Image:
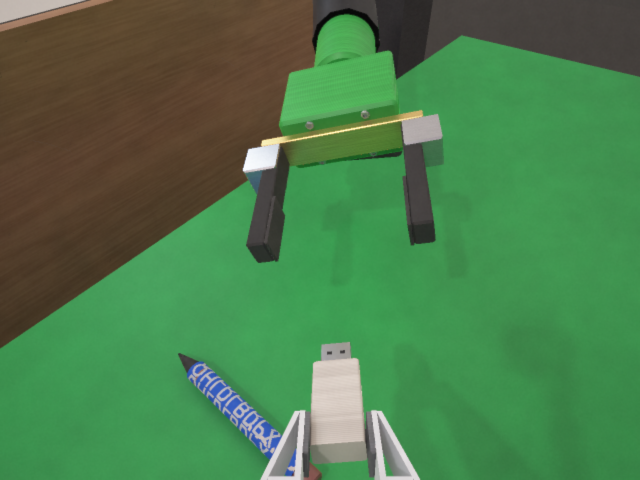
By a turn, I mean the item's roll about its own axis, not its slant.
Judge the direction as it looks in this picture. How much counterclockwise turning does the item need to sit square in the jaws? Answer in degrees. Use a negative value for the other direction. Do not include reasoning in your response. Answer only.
-7

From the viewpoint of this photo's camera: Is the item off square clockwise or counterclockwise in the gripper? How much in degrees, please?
counterclockwise, 7°

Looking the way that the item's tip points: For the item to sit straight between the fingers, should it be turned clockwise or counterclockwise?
clockwise
